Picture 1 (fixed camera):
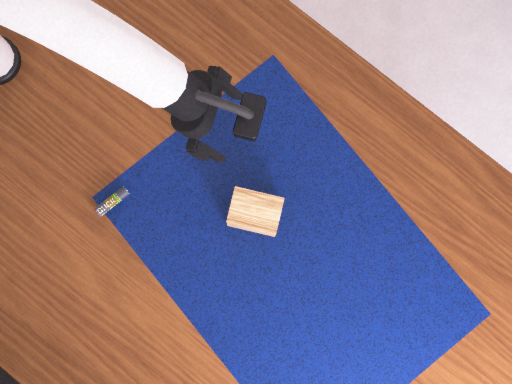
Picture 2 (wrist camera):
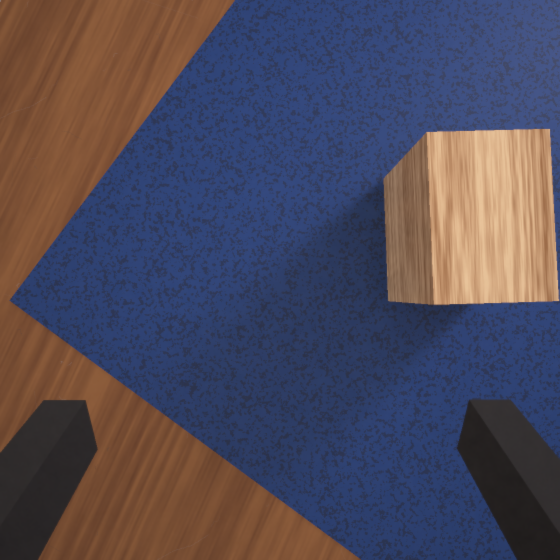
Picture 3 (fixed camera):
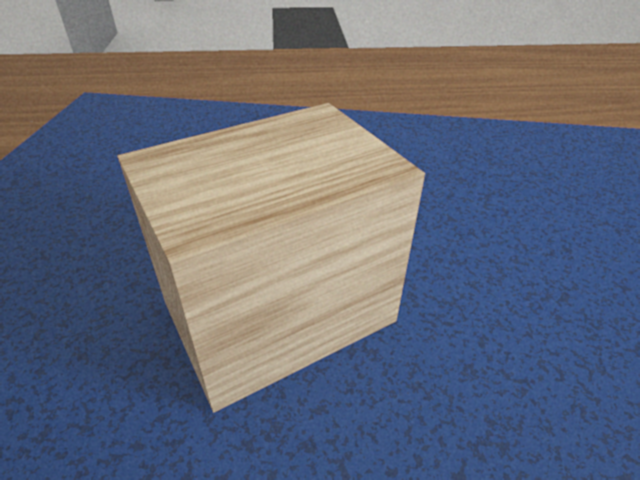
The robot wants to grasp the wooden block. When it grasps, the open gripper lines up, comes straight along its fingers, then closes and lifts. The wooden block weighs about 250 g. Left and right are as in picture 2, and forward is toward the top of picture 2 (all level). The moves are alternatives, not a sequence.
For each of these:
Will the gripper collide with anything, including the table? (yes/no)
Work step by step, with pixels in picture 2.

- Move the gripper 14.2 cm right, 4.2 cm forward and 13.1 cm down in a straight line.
Path of the gripper's tip: [277, 420] to [511, 277]
Height above the table: 16.8 cm to 3.6 cm
After 17.4 cm, a finger hits the wooden block at [416, 273].
Answer: yes

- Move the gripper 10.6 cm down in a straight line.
Path of the gripper's tip: [277, 420] to [277, 354]
Height above the table: 16.8 cm to 6.1 cm
Nothing is in the way.
Answer: no

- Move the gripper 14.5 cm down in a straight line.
Path of the gripper's tip: [277, 420] to [277, 344]
Height above the table: 16.8 cm to 2.2 cm
Nothing is in the way.
Answer: no
